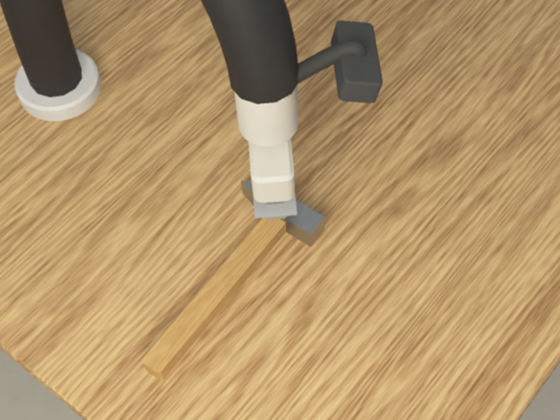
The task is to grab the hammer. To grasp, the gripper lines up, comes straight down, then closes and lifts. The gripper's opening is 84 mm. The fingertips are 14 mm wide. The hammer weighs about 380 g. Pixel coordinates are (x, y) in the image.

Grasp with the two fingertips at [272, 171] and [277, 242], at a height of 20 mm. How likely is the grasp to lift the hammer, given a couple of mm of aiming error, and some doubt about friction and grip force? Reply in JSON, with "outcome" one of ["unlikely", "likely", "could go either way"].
{"outcome": "could go either way"}
